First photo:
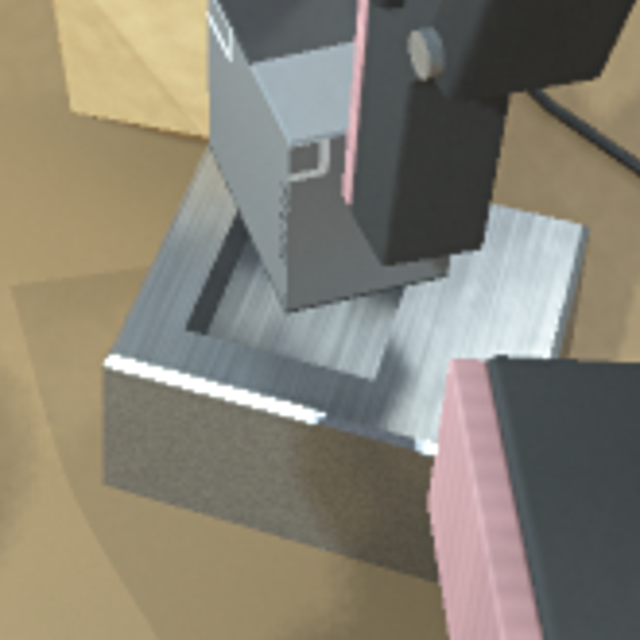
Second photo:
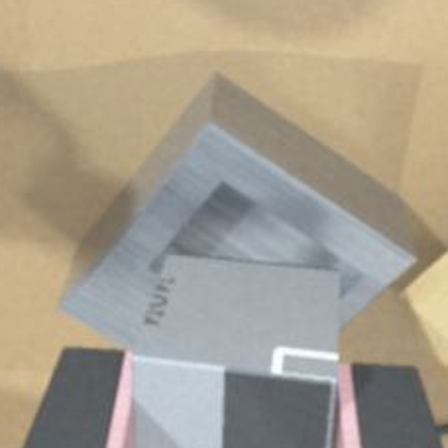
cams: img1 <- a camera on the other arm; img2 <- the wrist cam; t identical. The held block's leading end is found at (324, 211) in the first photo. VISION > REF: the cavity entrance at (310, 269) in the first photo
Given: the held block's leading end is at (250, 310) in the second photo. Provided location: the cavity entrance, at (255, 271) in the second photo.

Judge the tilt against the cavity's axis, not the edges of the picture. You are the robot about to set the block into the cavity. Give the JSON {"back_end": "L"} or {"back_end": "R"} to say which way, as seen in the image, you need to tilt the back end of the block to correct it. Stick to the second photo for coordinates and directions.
{"back_end": "R"}
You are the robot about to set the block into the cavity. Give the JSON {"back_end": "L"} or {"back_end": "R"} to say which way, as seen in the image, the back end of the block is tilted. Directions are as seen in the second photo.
{"back_end": "L"}
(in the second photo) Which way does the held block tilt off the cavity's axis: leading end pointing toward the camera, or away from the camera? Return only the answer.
away
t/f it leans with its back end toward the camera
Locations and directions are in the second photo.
true
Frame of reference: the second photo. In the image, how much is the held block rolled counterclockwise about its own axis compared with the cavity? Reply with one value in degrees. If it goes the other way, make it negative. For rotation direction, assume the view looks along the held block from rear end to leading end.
35
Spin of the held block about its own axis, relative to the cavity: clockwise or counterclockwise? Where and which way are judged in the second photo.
counterclockwise
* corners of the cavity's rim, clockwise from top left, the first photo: (254, 170), (431, 212), (374, 380), (184, 329)
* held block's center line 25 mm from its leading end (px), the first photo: (329, 60)
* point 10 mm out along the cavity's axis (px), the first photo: (315, 207)
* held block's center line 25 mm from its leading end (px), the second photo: (232, 411)
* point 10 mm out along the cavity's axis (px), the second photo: (254, 307)
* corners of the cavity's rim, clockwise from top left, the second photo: (222, 180), (366, 274), (284, 353), (146, 268)
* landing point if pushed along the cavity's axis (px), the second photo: (251, 275)
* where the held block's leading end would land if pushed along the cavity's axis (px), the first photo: (319, 271)
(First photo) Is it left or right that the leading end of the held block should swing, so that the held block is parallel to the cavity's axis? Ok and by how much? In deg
left, 1 degree
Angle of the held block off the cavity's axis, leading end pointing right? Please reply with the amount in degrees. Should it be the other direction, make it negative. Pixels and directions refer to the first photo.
1
